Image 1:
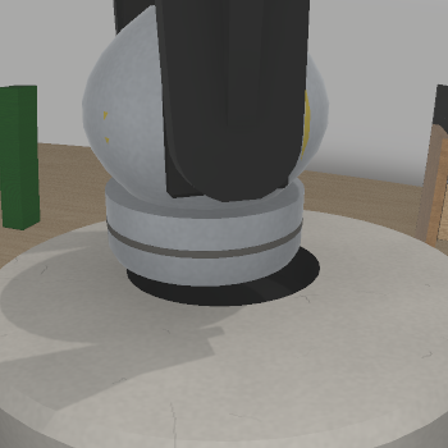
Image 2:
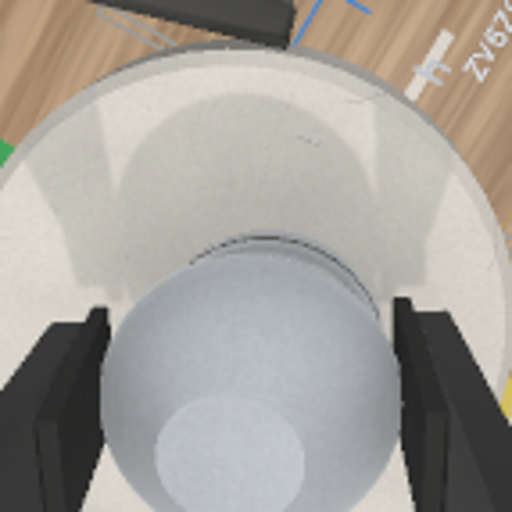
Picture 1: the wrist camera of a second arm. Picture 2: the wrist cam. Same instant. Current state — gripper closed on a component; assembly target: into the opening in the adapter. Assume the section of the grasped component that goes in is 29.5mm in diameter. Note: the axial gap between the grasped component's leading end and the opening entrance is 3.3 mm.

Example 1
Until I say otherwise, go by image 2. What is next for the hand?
Swing the component's tail end 4° right, pivoting on its leading end. Shift the component 2.8 mm away from the camera. Then slide it straight in.

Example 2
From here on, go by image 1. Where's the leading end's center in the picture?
(204, 243)

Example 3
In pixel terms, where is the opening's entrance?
(223, 263)

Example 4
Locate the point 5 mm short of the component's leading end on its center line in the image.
(204, 213)

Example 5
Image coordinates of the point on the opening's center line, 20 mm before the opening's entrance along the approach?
(221, 136)

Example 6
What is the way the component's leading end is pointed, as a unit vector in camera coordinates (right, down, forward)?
[-0.03, 0.91, 0.42]

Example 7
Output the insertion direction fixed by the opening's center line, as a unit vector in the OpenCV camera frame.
[0.00, 0.93, 0.36]

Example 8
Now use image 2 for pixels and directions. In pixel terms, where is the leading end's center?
(272, 333)

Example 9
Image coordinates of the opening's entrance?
(267, 342)

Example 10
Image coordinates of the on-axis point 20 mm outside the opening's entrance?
(258, 405)

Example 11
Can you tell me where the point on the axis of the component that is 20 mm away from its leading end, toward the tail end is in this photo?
(251, 397)

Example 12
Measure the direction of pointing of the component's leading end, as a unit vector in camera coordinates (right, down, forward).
[0.24, -0.20, 0.95]

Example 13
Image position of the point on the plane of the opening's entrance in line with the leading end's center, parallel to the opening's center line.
(273, 324)

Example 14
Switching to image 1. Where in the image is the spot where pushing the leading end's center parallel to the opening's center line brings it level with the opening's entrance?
(205, 263)
